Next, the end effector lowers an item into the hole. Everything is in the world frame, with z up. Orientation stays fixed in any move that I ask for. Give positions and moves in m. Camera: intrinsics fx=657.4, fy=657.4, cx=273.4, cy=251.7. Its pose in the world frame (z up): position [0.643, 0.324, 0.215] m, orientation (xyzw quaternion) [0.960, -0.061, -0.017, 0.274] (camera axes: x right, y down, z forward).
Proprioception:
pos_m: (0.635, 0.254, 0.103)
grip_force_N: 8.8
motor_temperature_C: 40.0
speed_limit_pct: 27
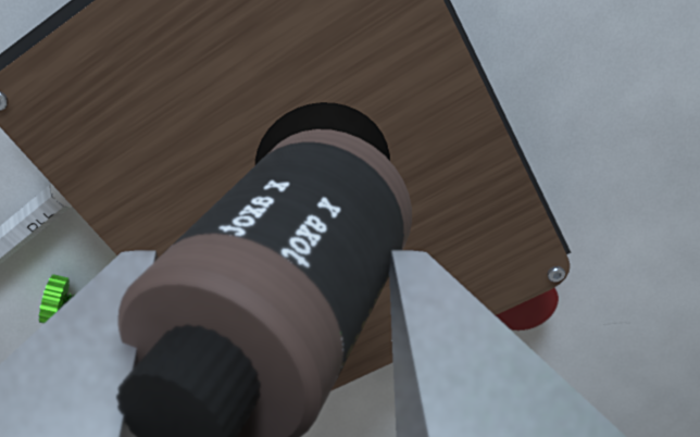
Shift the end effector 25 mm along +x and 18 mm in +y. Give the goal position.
(0.660, 0.272, 0.103)

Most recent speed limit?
27%
